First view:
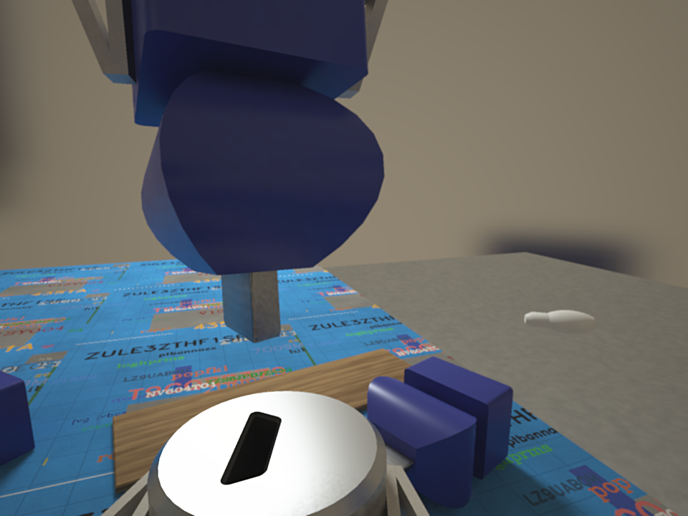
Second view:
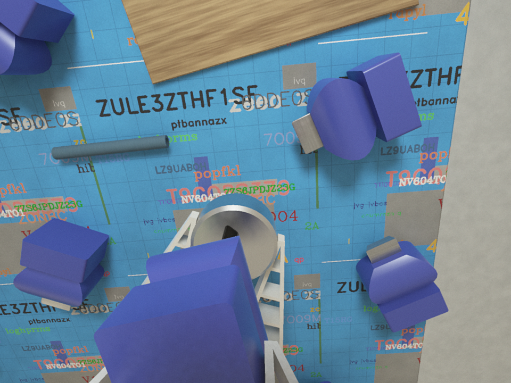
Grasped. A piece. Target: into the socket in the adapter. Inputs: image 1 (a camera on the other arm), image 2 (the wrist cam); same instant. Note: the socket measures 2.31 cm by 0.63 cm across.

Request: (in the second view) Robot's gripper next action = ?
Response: Swing the piece's back end 3° right and 7° away from the camera, pivoting on its tip. Roll it 30° clockwise, as seen from its back end. Then push it straight in.
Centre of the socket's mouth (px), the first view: x=256, y=442
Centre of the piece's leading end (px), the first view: x=252, y=330
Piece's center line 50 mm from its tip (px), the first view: x=236, y=76
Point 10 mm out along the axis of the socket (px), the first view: x=254, y=397
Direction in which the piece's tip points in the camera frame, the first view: [0.06, 1.00, 0.03]
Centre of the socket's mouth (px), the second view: x=227, y=246
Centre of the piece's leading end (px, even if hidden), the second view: x=222, y=272
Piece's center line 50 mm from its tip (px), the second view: x=199, y=349
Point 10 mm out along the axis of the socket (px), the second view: x=225, y=256
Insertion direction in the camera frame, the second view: [0.00, -0.32, 0.95]
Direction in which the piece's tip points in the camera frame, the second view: [0.02, -0.19, 0.98]
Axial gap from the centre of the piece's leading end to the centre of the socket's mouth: 24.2 mm
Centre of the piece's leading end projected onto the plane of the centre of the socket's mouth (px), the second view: x=227, y=246
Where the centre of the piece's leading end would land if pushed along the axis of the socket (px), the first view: x=256, y=442
